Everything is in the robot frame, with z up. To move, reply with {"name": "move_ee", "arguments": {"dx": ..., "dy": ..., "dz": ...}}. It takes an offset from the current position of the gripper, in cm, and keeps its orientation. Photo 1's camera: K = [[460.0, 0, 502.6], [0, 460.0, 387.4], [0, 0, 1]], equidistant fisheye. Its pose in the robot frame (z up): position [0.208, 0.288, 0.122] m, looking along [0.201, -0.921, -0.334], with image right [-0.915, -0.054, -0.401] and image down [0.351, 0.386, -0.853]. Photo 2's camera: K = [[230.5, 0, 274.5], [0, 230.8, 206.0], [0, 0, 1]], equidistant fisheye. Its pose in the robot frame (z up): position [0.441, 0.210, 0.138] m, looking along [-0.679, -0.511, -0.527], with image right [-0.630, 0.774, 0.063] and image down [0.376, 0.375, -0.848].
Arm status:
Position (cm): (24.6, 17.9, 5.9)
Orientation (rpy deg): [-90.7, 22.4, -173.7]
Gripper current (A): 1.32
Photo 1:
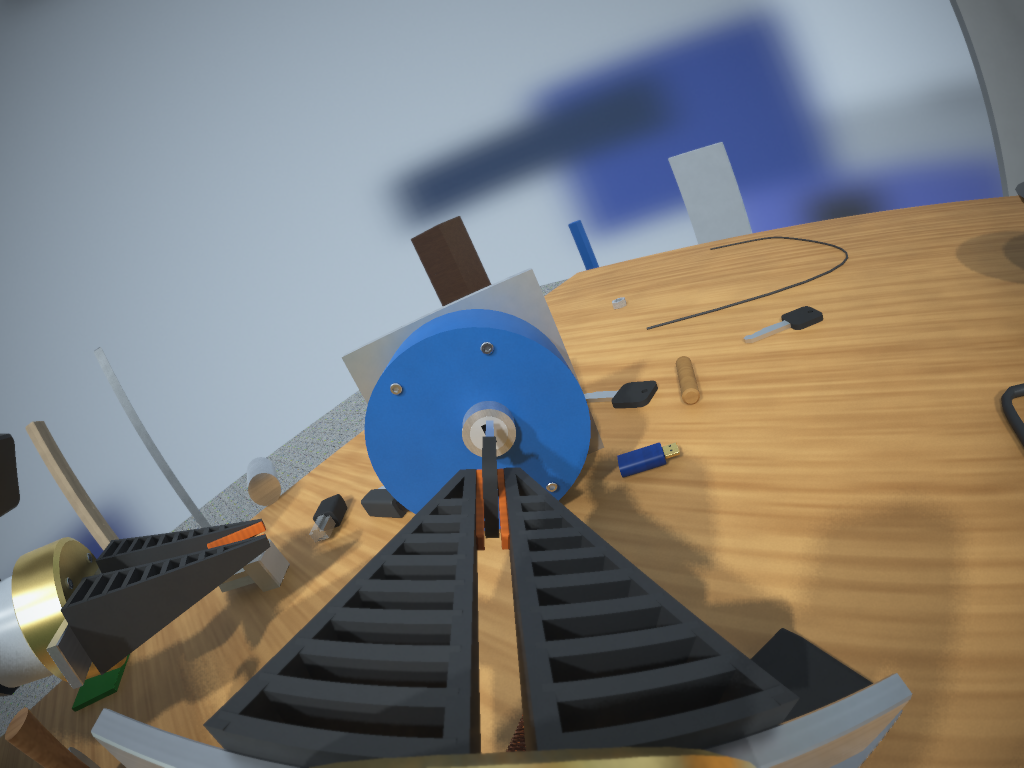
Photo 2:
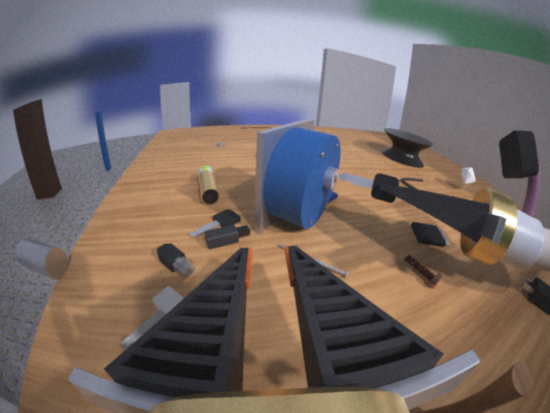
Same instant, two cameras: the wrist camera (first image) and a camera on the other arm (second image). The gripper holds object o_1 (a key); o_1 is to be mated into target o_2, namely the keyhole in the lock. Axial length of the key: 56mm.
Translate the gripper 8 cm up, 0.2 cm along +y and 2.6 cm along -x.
{"name": "move_ee", "arguments": {"dx": -2.6, "dy": 0.2, "dz": 8.0}}

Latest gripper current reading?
1.32 A
